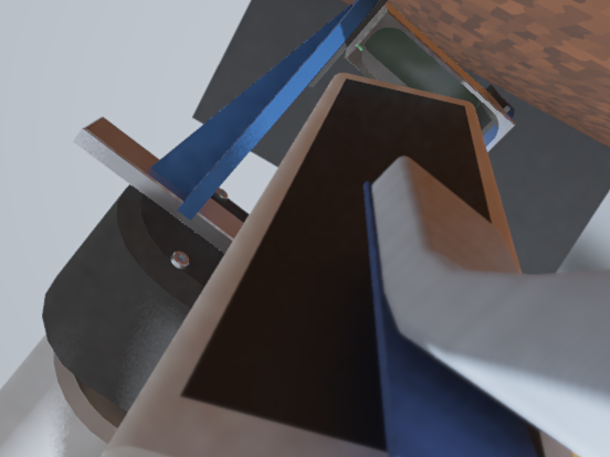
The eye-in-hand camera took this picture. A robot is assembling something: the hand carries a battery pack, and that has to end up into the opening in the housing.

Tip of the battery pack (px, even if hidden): (402, 99)
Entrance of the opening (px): (431, 92)
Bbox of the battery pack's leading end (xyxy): [336, 76, 469, 123]
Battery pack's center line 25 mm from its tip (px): (396, 141)
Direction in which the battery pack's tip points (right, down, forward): [0.14, -0.35, 0.93]
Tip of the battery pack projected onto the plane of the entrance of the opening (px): (401, 95)

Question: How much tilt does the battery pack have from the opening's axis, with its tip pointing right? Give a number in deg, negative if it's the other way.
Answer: 5

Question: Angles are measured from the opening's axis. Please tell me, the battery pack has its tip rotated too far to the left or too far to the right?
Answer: Too far to the right.

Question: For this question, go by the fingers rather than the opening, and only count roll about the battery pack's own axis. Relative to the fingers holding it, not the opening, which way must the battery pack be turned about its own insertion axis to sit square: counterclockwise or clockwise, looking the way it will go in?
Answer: Clockwise

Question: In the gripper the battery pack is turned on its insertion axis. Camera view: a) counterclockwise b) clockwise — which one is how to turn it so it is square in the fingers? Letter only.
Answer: b

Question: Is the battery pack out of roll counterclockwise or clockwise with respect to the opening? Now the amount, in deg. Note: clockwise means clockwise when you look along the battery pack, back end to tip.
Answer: Counterclockwise, 29°

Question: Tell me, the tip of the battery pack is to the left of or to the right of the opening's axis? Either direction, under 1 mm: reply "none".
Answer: Left

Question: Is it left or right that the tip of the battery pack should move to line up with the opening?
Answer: Right
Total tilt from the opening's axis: 5°
